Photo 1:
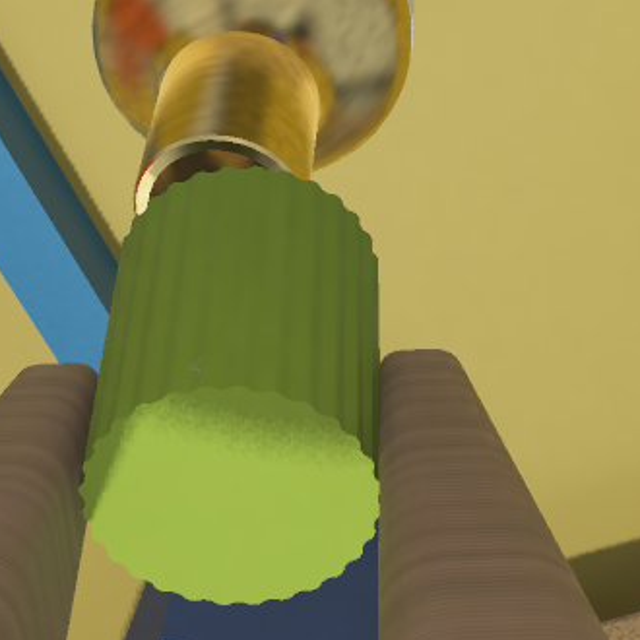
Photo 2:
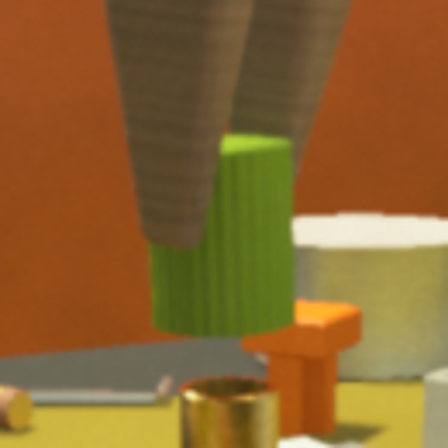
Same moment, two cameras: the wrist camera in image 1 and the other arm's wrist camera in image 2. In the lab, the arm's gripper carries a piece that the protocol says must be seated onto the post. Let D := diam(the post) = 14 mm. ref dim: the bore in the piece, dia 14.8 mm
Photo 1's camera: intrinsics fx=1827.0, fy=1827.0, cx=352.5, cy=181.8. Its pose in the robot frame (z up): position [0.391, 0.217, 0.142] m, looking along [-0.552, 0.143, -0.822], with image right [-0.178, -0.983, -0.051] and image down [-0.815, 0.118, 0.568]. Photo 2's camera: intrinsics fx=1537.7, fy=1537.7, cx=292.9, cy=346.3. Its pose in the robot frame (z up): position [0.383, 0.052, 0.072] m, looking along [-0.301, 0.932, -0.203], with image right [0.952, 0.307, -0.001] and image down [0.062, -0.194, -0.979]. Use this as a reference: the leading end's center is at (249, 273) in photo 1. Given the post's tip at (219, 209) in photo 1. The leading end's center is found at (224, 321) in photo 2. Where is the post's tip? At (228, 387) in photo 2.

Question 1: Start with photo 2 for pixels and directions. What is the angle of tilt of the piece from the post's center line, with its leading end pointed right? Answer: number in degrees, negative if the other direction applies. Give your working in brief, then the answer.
Leading end at (224, 321)
20 mm back along its center line: (219, 174)
If it were straight, that would be at (222, 174)
The difference has a component of 3.8 px left
At about 7.51 px/mm, that's 3.8 / 7.51 = 0.5 mm
Its rear end leans asin(0.5 / 20) = 1° that way, so its leading end points right
So: +1

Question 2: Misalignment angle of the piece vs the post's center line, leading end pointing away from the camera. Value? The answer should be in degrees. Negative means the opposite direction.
+2

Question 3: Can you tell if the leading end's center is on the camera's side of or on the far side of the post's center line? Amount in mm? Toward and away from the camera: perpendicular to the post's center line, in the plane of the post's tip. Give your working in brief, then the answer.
Photo 2: leading end at (224, 321), post at (228, 387)
Photo 1: leading end at (249, 273), post at (219, 209)
Let g be the gap along the axis, d the offset away from photo 2's camera, and s the offset to the right in photo 2
s ≈ -0.5 mm
In photo 2 it looks 9.0 mm out along the axis: 0.97 g + 0.23 d = 9.0
In photo 1 it looks 3.1 mm across the axis (right is positive): -0.74 d - 0.67 s = 3.1
Solving: g = 10.2 mm, d = -3.7 mm
So: Camera's side, 3.7 mm
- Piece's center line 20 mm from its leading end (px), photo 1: (234, 457)
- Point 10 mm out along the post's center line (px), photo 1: (204, 286)
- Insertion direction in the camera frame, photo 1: [0.05, -0.57, 0.82]
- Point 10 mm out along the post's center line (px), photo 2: (228, 316)
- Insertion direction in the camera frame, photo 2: [0.00, 0.98, 0.20]
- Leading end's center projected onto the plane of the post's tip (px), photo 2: (225, 393)
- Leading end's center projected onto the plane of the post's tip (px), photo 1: (261, 196)
